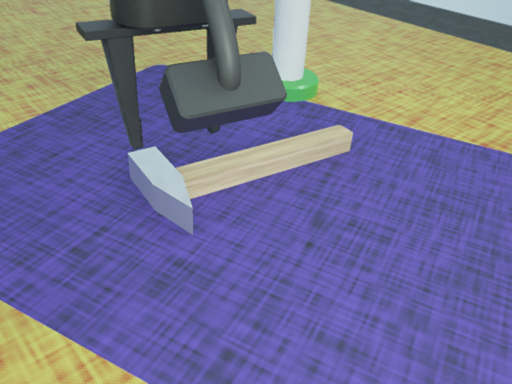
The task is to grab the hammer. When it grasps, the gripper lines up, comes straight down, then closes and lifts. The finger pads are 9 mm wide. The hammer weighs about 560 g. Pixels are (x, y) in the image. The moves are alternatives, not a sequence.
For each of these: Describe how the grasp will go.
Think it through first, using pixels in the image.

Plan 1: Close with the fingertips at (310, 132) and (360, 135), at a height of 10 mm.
Way in: clear.
The fingers overlap it by 10 mm from their tips.
They meet a corner or a slope.
That's too steep for friction to hold.
Answer: It slips out as the fingers close.

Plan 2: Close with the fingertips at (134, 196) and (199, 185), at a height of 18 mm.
Way in: clear.
The fingers overlap it by 10 mm from their tips.
Width at the pads: 27 mm
Once gripped, the pads press on it about 10° from head-on.
Weight: about 560 g
Center of mass: (174, 180), 24 mm horizontally from the middle of where it's gripped
The pads can hold that.
Answer: It's held firmly, and lifts cleanly.
